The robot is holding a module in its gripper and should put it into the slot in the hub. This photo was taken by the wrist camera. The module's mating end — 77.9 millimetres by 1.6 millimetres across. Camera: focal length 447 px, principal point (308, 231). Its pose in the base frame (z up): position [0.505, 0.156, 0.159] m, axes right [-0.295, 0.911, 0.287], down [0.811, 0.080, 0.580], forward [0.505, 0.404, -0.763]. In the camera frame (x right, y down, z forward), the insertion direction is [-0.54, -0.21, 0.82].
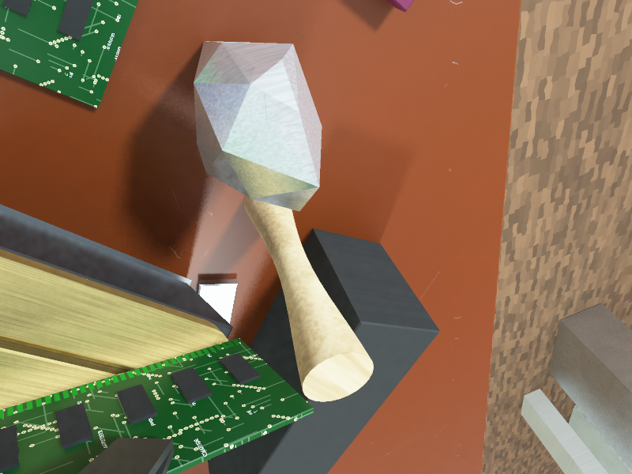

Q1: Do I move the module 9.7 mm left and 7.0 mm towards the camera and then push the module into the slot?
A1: Not yet. Twist the module 33° clockwise, as seen from its rear end. Then make that move, and guide it straight in.
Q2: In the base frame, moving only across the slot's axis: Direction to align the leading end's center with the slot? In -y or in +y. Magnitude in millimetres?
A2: 11.1 mm -y
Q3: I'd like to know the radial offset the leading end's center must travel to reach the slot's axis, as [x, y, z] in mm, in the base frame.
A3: [-4.3, -11.1, 0.3]
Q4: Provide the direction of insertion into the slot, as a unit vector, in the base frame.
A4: [0.40, -0.18, -0.90]
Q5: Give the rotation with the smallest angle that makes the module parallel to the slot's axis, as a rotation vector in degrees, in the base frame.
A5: [1, -1, 1]
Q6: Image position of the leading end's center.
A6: (110, 378)
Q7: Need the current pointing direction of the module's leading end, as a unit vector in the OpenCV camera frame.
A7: [-0.56, -0.22, 0.80]
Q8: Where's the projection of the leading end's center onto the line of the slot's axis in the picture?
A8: (64, 371)
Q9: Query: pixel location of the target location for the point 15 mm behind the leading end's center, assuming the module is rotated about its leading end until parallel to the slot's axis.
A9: (121, 407)
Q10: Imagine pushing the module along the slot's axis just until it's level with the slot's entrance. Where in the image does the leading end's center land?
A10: (105, 365)
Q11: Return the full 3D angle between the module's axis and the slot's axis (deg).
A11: 2
